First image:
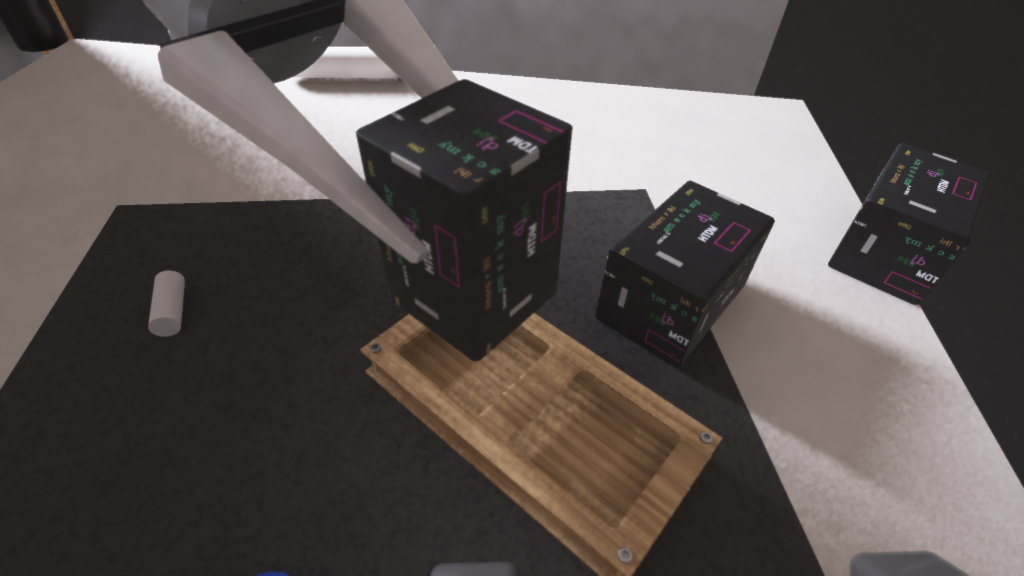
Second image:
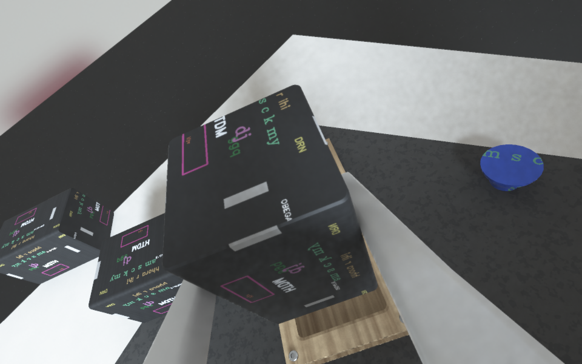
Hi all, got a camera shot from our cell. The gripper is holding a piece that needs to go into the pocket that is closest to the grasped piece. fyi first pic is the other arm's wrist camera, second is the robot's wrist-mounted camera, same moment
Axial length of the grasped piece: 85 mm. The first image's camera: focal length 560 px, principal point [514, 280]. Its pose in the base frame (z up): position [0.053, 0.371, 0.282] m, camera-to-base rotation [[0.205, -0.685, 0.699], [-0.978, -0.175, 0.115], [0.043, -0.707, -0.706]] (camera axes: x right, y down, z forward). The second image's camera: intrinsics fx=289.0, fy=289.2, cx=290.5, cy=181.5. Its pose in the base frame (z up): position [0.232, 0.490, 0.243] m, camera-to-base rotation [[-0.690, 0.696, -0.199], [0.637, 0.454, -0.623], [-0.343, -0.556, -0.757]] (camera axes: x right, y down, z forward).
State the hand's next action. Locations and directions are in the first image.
It's lined up and straight, so slide it straight in.
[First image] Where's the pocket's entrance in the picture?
[474, 347]
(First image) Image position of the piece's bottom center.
[474, 295]
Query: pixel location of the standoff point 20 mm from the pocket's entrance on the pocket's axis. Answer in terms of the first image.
[474, 321]
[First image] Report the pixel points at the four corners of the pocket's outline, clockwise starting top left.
[395, 350], [473, 291], [552, 345], [476, 416]
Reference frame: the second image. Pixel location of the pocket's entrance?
[328, 278]
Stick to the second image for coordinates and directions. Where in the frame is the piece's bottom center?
[310, 256]
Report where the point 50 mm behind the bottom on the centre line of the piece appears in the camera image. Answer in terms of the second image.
[278, 213]
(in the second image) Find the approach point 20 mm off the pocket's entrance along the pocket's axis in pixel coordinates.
[319, 268]
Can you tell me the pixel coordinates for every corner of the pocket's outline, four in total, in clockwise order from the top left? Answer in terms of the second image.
[280, 255], [353, 226], [388, 307], [298, 339]
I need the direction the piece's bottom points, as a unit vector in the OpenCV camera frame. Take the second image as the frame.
[0.32, 0.55, 0.77]
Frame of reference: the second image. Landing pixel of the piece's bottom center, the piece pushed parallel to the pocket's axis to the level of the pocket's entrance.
[327, 278]
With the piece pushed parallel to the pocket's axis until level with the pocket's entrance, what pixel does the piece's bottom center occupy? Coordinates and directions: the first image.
[475, 348]
